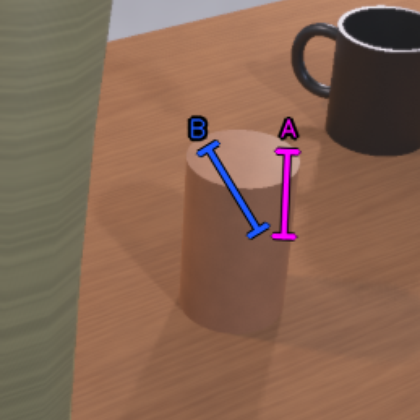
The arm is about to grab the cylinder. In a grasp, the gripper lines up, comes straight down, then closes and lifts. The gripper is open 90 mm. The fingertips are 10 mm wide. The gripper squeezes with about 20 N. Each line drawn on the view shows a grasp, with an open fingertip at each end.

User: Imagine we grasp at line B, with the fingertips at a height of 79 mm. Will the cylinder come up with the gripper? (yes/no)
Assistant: yes
